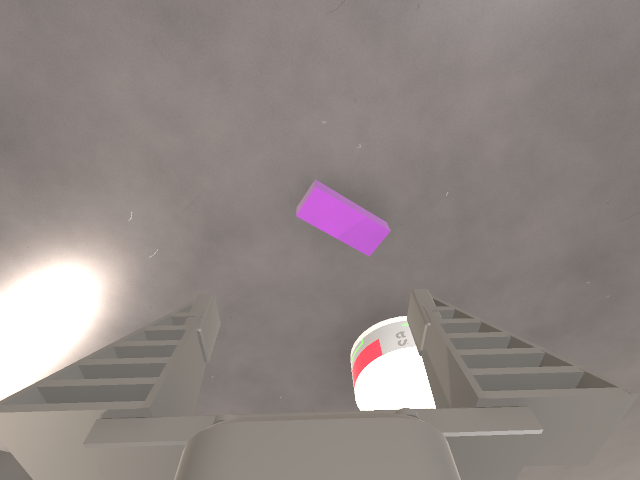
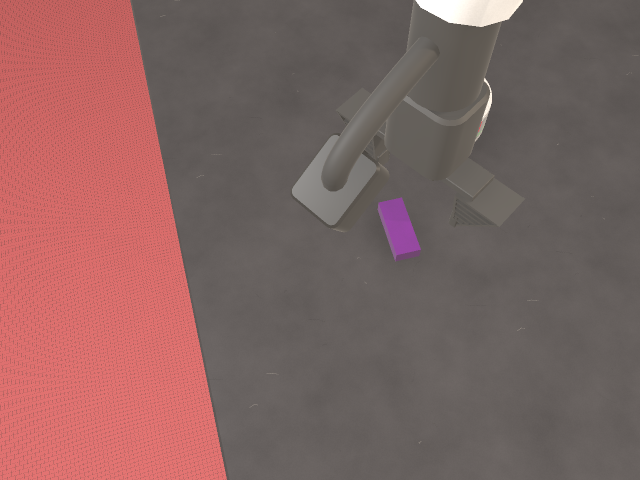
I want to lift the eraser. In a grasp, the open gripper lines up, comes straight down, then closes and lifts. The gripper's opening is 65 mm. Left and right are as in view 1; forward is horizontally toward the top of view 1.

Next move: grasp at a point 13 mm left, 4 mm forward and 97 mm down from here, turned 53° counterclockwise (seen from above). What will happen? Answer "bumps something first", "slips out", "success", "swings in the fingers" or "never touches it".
never touches it
